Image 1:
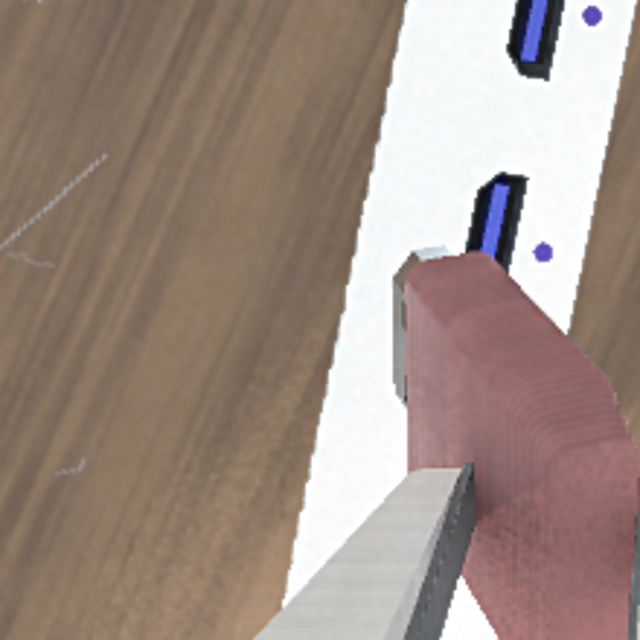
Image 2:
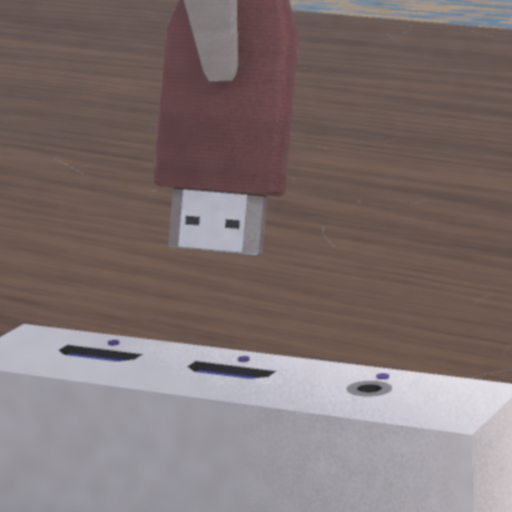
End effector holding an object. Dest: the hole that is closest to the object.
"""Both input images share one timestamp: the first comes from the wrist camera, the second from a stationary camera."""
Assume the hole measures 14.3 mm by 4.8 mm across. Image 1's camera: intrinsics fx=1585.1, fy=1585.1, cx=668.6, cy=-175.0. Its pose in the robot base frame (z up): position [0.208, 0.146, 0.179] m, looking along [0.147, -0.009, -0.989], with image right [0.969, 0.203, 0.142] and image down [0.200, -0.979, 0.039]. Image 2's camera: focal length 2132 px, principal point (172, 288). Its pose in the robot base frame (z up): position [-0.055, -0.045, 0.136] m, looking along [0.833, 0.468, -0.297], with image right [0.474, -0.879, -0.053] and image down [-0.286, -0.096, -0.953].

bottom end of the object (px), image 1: (418, 328)
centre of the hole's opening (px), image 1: (490, 243)
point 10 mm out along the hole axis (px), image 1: (494, 276)
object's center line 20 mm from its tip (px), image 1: (496, 433)
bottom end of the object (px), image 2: (213, 251)
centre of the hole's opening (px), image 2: (228, 370)
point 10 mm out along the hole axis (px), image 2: (225, 309)
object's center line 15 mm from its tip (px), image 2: (222, 151)
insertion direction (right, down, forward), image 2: [0.05, 0.95, 0.30]
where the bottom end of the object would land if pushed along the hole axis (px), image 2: (220, 385)
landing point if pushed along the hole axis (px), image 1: (421, 251)
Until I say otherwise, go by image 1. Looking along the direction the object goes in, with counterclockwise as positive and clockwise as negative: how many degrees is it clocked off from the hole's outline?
12.7°
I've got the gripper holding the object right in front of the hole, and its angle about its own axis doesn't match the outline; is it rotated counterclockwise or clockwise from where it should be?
It's rotated 12.7° counterclockwise from where it should be.
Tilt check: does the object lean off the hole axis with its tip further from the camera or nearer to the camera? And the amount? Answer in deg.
3.9° nearer
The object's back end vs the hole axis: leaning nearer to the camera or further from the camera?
further
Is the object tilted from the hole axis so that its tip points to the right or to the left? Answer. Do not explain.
left
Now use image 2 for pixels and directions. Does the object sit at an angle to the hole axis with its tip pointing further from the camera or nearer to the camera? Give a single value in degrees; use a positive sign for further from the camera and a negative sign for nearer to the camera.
-15.5
